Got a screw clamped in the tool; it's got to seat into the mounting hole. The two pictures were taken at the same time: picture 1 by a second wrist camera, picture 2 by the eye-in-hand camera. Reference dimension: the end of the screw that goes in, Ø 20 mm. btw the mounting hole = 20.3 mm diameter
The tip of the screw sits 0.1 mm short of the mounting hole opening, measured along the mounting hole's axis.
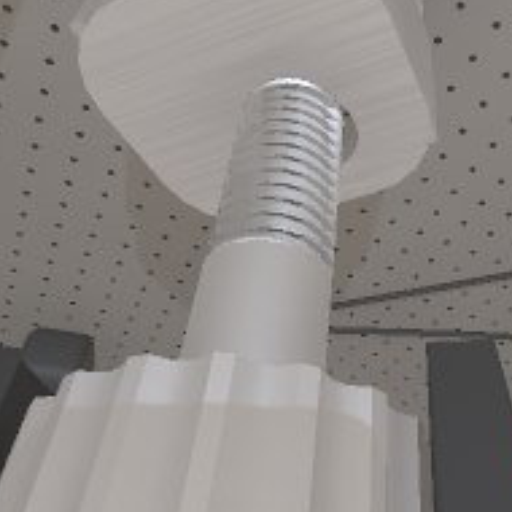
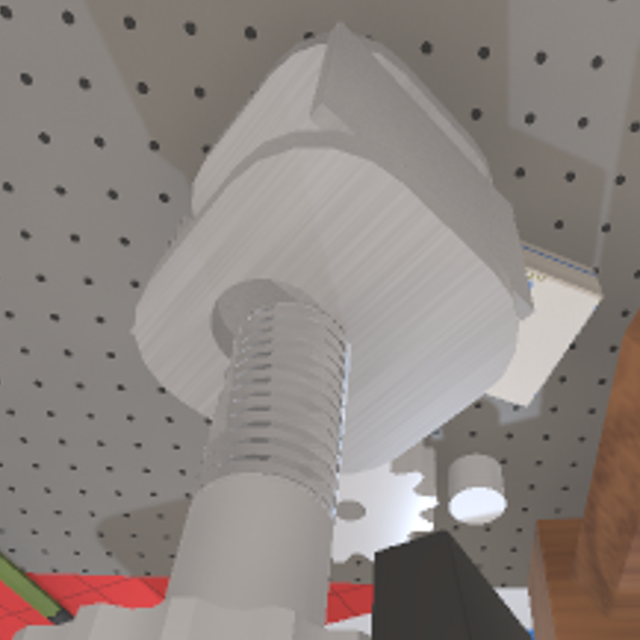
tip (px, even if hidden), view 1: (294, 117)
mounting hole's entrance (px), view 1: (307, 134)
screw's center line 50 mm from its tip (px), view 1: (259, 332)
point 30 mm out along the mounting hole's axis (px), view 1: (291, 246)
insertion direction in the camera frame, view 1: [-0.01, -0.74, 0.67]
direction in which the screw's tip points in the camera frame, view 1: [-0.01, -0.74, 0.67]
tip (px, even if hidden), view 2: (294, 346)
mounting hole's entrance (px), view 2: (271, 331)
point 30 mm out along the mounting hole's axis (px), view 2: (244, 453)
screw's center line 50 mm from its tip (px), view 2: (252, 580)
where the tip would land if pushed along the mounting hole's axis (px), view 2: (294, 345)
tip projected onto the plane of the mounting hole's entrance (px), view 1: (294, 117)
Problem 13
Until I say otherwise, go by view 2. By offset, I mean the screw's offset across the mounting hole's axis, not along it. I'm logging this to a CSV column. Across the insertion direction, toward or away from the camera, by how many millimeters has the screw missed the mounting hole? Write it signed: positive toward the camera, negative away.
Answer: -1.8
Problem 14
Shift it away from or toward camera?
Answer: Toward
